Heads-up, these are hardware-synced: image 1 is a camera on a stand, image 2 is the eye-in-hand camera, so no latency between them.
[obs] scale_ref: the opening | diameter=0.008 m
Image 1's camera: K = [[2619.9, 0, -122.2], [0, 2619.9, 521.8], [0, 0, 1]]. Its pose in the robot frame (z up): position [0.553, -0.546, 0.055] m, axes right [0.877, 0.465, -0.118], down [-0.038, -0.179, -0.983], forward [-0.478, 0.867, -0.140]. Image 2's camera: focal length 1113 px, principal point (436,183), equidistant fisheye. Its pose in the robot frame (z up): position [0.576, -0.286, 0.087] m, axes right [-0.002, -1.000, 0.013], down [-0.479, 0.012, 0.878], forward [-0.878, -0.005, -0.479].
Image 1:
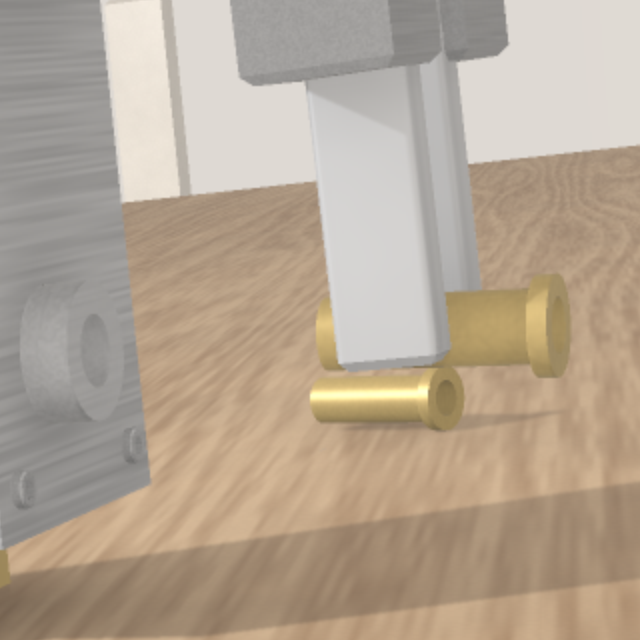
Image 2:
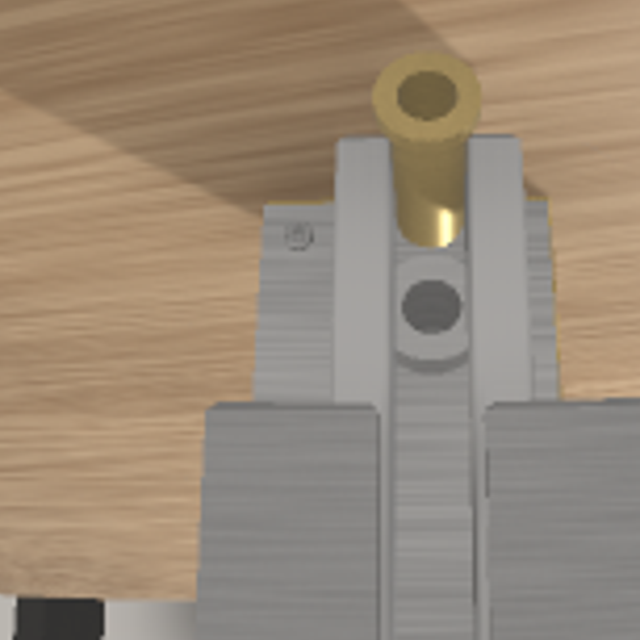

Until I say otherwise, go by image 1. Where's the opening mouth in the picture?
(95,350)
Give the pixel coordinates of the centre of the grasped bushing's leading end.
(327,334)
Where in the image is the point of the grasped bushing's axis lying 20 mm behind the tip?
(520,326)
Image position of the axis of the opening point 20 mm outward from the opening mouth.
(271,337)
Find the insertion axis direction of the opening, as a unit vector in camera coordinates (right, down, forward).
[-0.88, 0.04, 0.48]
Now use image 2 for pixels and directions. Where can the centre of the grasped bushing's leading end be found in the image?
(430,217)
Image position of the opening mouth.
(431,306)
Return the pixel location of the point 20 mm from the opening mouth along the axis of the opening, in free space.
(430,242)
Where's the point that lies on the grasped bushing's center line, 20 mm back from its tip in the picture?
(427,117)
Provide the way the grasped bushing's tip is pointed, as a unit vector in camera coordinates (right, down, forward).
[0.01, 0.51, 0.86]
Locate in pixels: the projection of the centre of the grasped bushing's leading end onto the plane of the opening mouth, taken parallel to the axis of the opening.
(431,306)
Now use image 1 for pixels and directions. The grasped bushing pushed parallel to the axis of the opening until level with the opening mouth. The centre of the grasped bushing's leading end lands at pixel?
(95,351)
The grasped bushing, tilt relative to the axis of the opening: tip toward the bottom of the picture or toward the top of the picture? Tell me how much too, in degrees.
up, 2 deg
